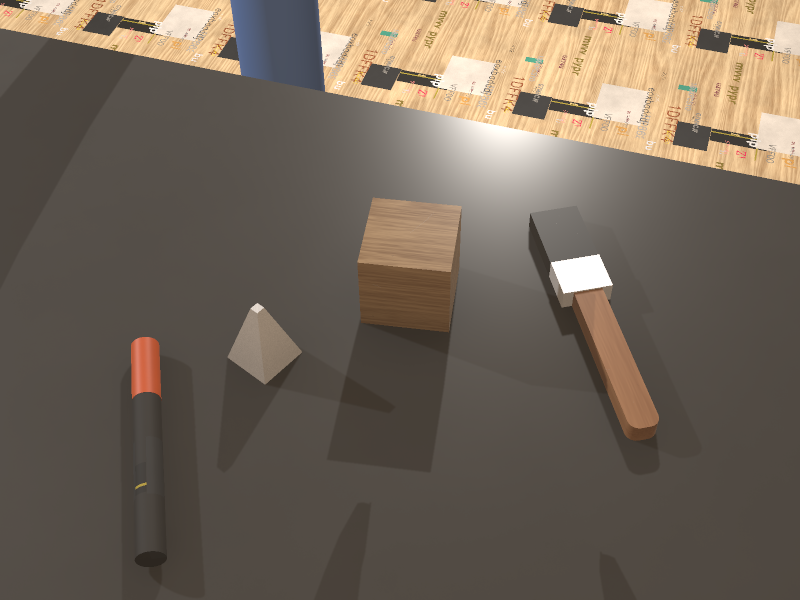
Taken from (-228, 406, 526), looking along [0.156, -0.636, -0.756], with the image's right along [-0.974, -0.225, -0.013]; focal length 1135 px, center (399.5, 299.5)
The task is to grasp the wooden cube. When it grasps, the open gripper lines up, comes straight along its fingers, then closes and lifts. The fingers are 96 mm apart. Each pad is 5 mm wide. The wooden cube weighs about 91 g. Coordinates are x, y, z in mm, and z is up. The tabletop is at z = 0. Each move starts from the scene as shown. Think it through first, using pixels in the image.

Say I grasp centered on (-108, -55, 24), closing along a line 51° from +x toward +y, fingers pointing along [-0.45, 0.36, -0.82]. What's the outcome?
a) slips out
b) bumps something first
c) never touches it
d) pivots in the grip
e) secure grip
Open fingertips: (324, 286) and (449, 214)
Their height above the table: 24 mm
Way in: clear.
The fingers overlap it by 32 mm from their tips.
They meet a corner or a slope.
That's too steep for friction to hold.
Answer: a

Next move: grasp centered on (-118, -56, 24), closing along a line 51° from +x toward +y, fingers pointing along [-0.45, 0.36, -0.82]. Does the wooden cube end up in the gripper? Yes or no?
Open fingertips: (341, 286) and (465, 214)
Their height above the table: 24 mm
Way in: clear.
The fingers overlap it by 37 mm from their tips.
They meet a corner or a slope.
That's too steep for friction to hold.
Answer: No
